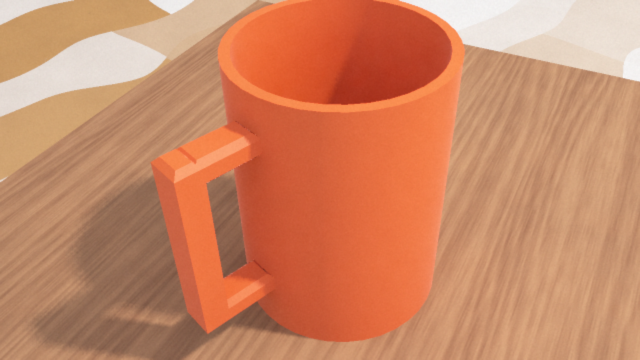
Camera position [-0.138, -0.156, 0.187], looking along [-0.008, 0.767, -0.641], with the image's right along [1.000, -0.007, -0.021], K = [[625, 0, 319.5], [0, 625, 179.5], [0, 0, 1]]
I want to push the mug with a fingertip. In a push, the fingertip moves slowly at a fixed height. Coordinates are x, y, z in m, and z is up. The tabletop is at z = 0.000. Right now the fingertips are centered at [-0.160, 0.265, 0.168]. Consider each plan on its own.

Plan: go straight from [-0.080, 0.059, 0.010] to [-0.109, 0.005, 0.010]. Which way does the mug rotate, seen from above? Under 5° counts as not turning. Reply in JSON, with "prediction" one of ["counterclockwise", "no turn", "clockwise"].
{"prediction": "clockwise"}

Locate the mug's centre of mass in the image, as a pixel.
[327, 191]

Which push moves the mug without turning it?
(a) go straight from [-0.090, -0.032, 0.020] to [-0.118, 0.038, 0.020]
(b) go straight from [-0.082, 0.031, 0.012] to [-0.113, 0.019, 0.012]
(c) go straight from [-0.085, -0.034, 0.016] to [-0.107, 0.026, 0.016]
(b)
